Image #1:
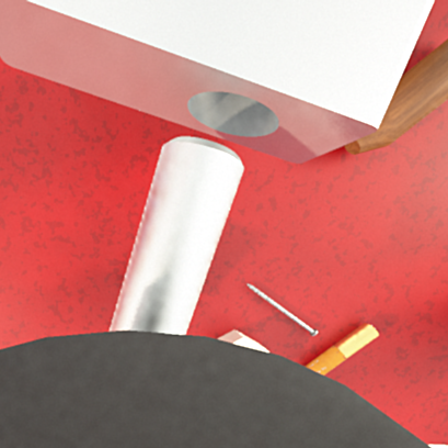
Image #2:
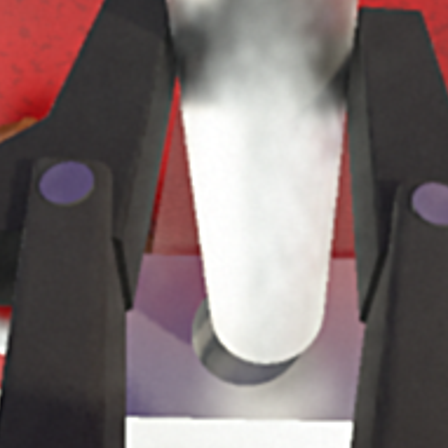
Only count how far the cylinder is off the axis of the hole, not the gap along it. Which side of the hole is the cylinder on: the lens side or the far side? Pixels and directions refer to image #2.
the lens side
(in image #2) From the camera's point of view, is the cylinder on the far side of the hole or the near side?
The near side
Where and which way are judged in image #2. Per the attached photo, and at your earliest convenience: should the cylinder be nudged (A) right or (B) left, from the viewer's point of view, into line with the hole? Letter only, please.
B
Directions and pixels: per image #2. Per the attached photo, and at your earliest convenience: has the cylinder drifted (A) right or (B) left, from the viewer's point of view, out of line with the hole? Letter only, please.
A
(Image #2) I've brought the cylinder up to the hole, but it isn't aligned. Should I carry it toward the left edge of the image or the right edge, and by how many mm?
The left edge, 4.0 mm
